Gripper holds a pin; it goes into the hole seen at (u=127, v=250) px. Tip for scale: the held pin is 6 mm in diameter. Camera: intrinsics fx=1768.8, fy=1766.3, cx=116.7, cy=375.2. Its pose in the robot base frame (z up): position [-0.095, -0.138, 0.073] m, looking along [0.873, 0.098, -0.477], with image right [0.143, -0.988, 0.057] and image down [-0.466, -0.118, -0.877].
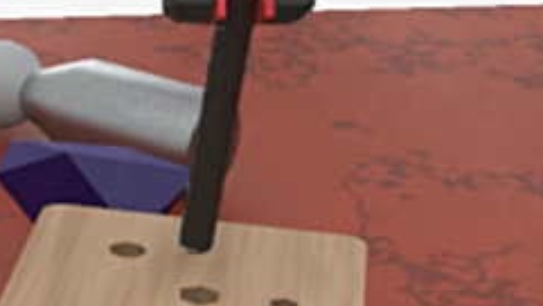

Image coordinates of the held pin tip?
(194, 247)
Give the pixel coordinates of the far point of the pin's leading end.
(195, 241)
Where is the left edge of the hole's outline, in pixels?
(109, 248)
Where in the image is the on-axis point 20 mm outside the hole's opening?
(134, 138)
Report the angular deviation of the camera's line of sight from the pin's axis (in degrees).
56 degrees
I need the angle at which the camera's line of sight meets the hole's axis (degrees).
66 degrees
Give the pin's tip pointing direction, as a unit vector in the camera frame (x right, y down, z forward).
[-0.12, 0.78, 0.62]
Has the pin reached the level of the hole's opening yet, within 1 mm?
Yes
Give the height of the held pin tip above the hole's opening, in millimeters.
1 mm
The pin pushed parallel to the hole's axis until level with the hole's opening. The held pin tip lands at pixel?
(194, 250)
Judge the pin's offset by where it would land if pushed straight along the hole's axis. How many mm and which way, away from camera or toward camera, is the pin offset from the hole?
2 mm away from the camera.
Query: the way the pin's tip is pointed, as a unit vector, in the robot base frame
[0.16, 0.09, -0.98]
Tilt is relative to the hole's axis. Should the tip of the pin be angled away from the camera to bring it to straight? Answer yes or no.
no
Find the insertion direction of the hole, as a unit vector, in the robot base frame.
[0.00, 0.00, -1.00]
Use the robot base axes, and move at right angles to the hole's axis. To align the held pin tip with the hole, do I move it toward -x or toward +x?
-x
